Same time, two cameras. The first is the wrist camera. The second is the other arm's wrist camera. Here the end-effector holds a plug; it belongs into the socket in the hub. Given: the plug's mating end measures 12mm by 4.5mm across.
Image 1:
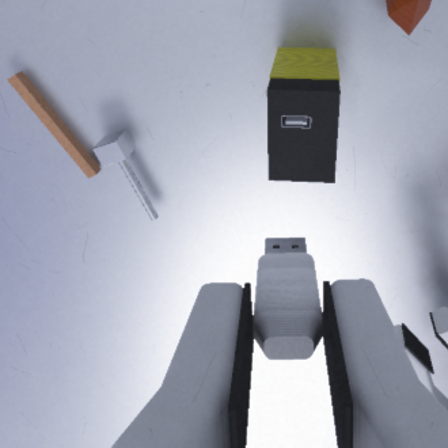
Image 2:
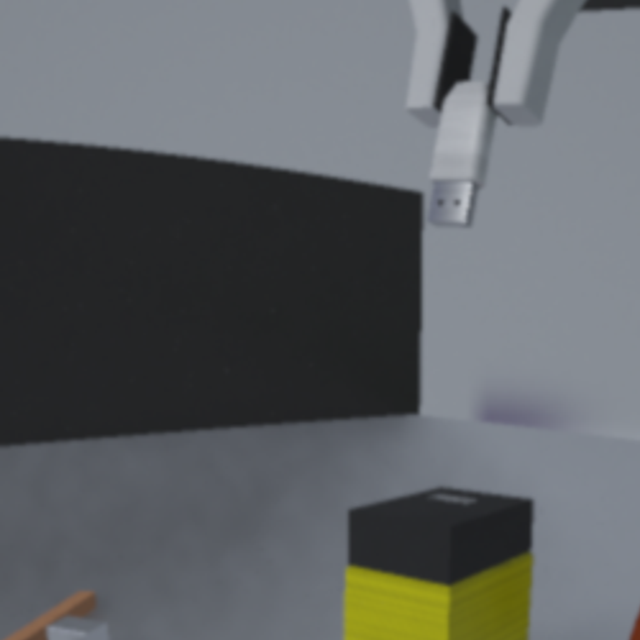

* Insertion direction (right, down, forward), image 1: [0.08, -0.42, 0.91]
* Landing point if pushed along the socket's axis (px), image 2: (444, 500)
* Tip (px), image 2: (449, 224)
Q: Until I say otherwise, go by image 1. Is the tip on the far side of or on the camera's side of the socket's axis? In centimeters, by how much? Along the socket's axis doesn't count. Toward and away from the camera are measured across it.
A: 0.43 cm to the far side
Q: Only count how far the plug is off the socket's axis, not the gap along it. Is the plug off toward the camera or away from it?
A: away
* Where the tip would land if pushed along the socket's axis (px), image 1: (296, 130)
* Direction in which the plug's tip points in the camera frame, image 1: [0.00, -0.23, 0.97]
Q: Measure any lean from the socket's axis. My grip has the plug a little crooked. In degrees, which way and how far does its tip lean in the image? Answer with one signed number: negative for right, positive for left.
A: 4°
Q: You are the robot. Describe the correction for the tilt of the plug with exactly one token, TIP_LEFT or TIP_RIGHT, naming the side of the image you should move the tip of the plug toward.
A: TIP_RIGHT
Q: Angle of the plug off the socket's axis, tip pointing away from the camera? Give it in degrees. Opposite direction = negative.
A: 11
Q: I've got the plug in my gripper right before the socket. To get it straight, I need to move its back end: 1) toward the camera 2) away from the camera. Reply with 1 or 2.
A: 2
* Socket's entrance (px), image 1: (296, 121)
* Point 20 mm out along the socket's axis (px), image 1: (294, 142)
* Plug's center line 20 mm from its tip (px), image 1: (286, 283)
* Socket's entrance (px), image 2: (452, 498)
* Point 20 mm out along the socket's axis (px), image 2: (454, 428)
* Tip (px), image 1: (285, 243)
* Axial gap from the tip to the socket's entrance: 7.70 cm
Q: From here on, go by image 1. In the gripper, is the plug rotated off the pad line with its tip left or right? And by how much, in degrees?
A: 0 degrees
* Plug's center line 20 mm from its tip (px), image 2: (461, 157)
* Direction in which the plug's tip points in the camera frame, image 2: [-0.19, 0.98, 0.04]
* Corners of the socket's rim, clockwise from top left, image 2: (428, 497), (438, 494), (475, 500), (466, 502)
